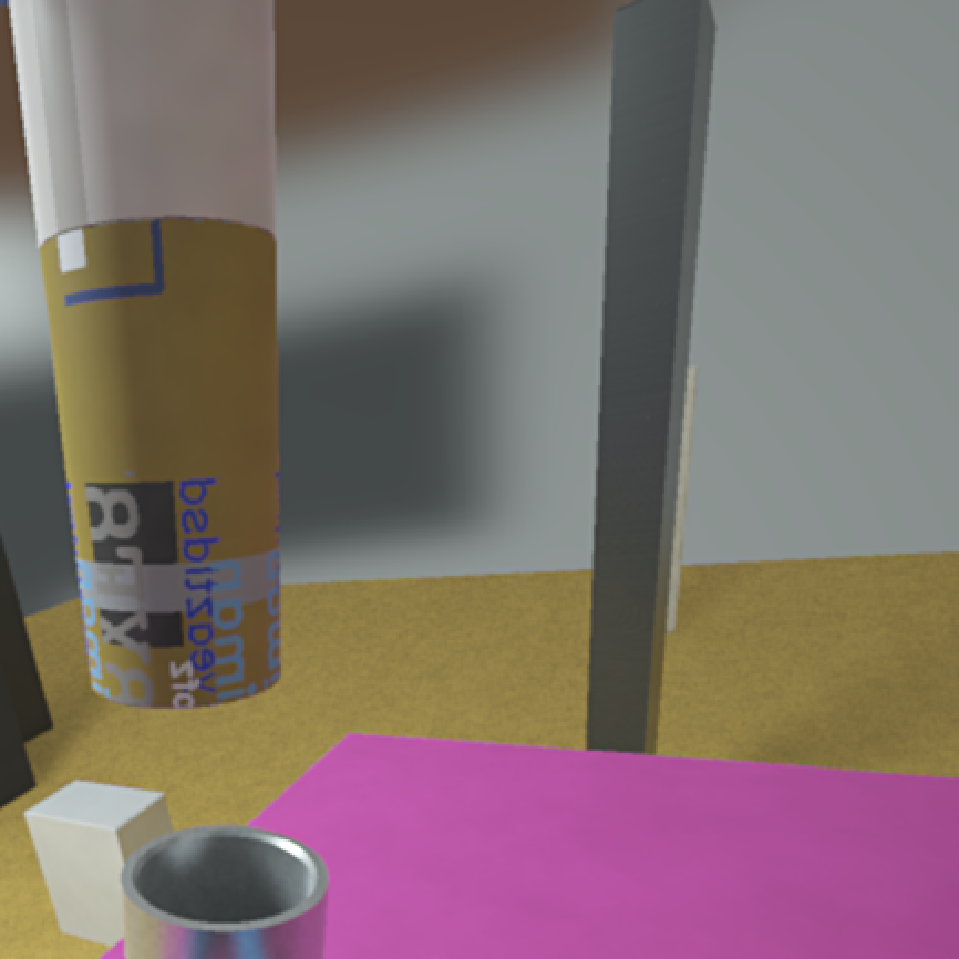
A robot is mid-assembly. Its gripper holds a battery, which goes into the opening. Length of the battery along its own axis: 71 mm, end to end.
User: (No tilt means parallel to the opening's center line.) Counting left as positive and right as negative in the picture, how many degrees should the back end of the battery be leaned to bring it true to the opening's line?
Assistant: -2.3°
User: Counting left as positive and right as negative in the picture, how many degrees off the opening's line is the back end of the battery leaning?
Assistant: 2.3°
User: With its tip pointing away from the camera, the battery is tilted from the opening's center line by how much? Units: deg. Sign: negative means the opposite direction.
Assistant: 1.1
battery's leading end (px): (186, 680)
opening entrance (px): (224, 871)
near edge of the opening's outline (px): (227, 920)
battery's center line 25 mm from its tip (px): (170, 433)
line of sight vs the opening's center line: 59.9°
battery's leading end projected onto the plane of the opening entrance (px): (191, 869)
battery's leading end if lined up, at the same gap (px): (224, 681)
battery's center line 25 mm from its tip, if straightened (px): (181, 433)
